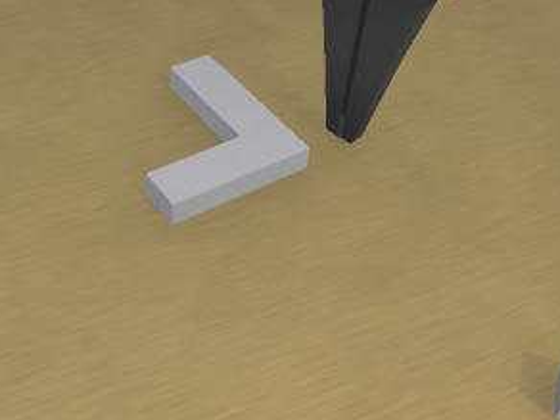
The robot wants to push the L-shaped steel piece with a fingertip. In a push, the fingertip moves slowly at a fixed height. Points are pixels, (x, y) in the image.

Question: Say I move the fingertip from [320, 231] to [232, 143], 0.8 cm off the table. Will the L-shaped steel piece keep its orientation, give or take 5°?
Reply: Yes
